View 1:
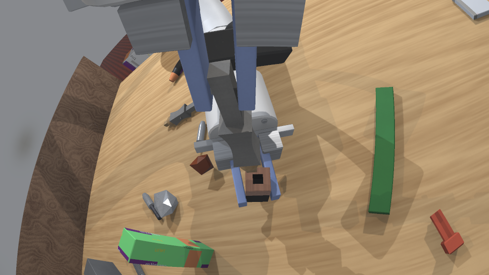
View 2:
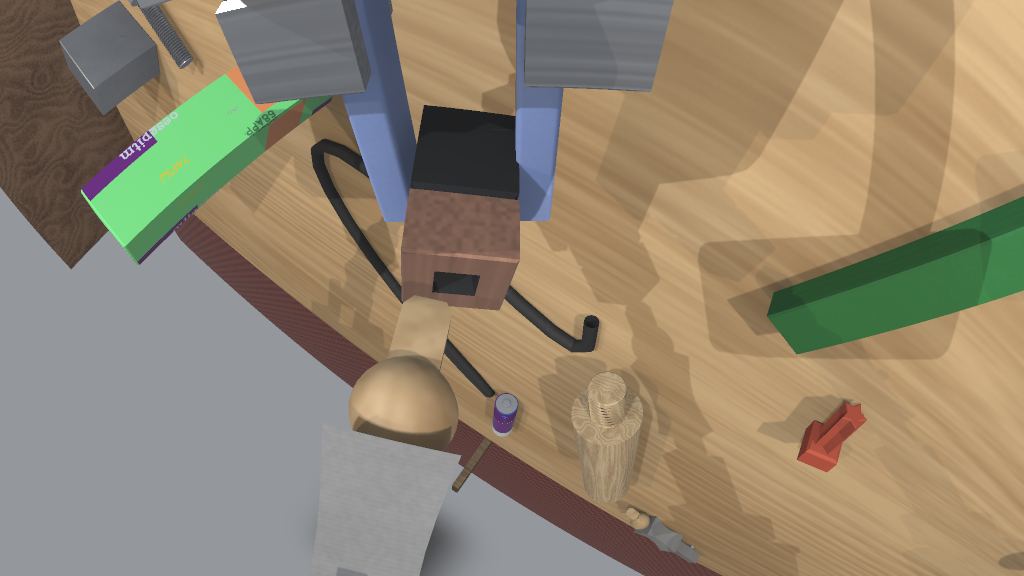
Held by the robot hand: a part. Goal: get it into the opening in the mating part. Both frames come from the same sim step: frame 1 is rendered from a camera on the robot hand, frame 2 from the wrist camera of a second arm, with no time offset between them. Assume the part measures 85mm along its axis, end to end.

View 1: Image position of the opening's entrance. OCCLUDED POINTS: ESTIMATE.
(257, 178)

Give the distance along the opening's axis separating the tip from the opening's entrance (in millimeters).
6

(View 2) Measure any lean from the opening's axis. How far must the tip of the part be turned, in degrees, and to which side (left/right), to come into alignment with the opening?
9 degrees, left

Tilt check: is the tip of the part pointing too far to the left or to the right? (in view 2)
right

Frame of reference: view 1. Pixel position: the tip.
(252, 169)

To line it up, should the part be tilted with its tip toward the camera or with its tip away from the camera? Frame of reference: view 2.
Tilt it 5° with its tip toward the camera.

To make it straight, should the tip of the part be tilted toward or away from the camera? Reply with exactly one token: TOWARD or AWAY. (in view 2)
TOWARD

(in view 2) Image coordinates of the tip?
(429, 306)

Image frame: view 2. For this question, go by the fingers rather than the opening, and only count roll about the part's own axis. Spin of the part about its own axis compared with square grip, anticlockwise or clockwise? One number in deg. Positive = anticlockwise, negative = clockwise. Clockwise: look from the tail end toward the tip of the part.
0

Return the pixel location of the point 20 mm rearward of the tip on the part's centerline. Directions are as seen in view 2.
(396, 442)

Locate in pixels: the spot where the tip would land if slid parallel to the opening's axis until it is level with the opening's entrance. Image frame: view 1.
(252, 172)

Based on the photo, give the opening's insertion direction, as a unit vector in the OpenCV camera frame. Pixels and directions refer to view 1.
[0.02, 0.49, 0.87]

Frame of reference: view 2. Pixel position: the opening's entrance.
(455, 284)

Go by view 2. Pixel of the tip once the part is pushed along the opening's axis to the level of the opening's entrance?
(433, 267)

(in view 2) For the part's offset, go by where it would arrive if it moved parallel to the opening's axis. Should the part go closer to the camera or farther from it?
Farther

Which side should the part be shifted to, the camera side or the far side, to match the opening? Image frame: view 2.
The far side, 5 mm.

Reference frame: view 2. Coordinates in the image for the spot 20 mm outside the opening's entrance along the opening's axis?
(448, 409)
